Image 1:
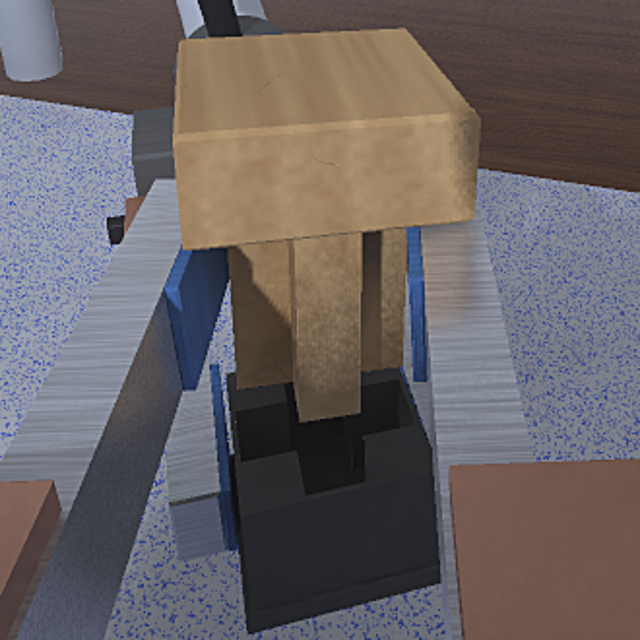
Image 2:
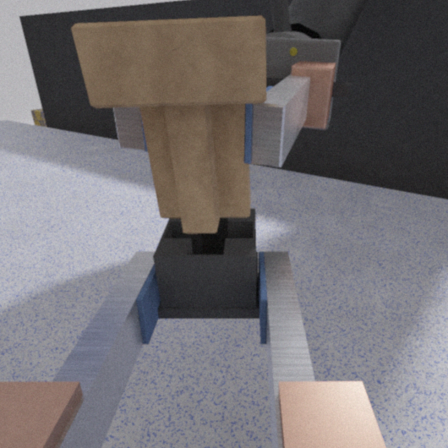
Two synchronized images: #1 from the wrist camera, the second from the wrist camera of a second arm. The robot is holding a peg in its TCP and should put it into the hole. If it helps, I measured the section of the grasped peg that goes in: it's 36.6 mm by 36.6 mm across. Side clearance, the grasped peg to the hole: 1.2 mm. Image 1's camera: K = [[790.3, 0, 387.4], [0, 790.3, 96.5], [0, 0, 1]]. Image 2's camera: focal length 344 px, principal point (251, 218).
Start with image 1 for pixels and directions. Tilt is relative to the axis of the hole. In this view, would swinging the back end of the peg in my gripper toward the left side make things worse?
No
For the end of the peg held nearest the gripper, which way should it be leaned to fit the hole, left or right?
left
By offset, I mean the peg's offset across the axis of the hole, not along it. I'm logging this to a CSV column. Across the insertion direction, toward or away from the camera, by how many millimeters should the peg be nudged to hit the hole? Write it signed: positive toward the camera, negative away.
5.0
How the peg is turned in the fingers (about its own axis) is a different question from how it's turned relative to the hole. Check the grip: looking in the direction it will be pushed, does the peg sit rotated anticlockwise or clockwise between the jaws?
It sits rotated anticlockwise between the jaws.
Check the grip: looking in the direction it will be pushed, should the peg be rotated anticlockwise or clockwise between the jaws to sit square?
It should be rotated clockwise between the jaws.
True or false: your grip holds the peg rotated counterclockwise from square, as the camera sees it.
True
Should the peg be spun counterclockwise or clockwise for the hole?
Counterclockwise
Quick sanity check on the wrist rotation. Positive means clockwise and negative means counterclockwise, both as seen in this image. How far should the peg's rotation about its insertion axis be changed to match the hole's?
-2°
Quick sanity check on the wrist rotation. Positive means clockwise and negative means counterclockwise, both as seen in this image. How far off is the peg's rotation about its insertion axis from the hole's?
2°
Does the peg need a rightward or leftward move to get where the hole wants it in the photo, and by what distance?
Rightward, 0.7 mm
